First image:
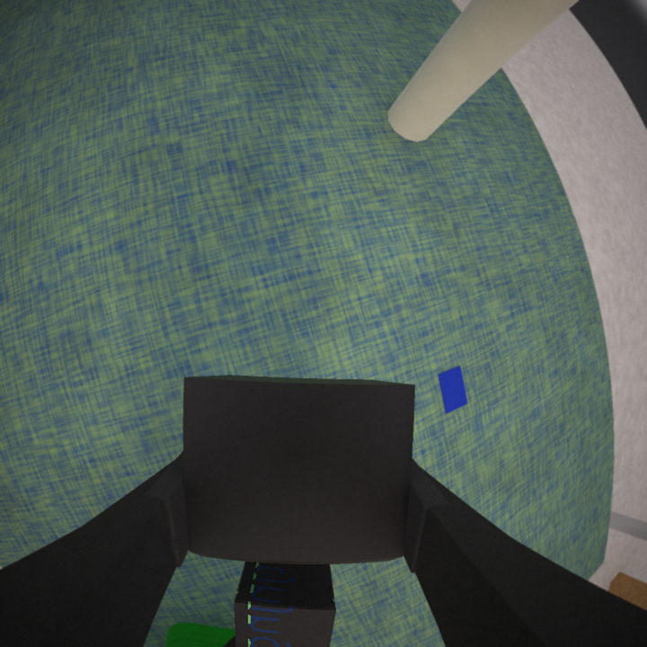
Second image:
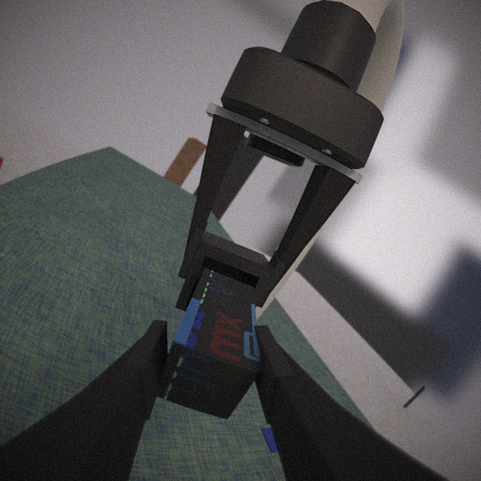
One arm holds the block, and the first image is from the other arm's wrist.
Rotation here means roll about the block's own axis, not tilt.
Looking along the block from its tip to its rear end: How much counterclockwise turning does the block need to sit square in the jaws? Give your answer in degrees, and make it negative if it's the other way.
-18.0
